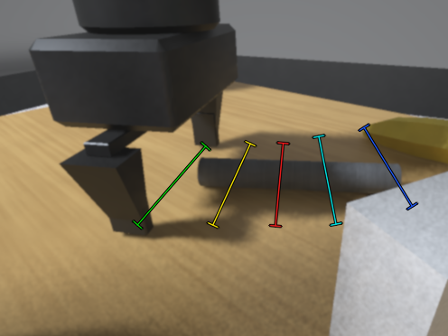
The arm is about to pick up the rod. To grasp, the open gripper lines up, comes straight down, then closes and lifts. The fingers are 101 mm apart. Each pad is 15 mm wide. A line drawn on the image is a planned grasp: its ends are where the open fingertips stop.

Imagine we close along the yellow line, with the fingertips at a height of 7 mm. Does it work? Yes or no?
Yes
